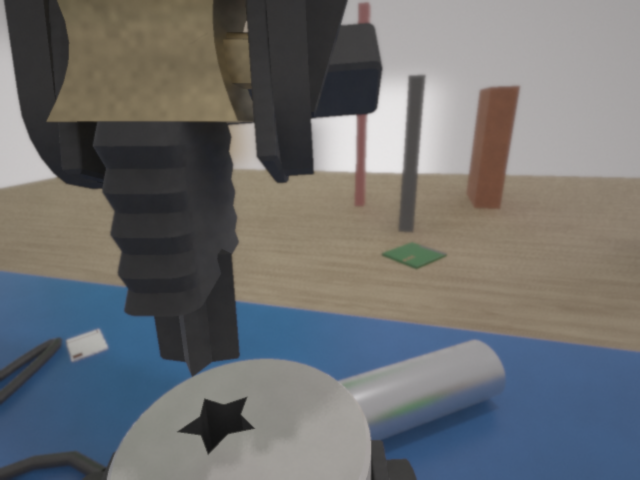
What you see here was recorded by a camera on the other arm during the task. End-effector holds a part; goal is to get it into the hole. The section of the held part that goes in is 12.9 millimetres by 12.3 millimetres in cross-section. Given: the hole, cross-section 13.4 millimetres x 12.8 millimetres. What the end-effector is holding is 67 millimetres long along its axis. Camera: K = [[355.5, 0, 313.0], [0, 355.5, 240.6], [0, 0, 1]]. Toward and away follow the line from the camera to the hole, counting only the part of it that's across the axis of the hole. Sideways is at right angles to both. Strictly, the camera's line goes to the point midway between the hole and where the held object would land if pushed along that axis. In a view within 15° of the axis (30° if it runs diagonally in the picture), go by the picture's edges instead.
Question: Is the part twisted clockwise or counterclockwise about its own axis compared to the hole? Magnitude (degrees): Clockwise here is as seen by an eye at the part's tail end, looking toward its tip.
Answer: 0 deg
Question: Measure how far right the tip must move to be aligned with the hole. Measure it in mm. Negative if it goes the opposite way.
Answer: +1
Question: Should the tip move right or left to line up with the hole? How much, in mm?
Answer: Right, 1 mm
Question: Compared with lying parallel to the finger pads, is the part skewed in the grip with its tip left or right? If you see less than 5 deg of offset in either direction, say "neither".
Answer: neither
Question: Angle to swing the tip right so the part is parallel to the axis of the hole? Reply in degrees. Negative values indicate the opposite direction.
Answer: +2
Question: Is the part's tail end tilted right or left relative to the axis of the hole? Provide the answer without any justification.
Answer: Right
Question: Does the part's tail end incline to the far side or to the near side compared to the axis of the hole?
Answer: Near side
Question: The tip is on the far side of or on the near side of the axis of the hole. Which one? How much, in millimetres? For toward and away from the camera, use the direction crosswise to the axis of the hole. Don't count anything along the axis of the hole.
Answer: Far side, 2 mm
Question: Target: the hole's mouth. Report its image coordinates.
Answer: (218, 420)
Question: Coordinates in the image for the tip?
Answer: (204, 351)
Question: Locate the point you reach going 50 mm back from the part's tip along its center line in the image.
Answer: (164, 8)
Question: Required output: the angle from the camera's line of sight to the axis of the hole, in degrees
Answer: 48 deg
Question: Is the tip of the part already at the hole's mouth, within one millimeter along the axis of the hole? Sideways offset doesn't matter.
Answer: No
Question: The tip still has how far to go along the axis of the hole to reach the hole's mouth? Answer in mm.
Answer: 13 mm
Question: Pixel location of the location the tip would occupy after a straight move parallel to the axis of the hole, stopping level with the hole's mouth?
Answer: (213, 414)
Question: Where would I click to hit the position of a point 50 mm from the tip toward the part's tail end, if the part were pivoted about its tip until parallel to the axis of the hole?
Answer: (154, 11)
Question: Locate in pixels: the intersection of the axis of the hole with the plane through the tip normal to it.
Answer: (209, 356)
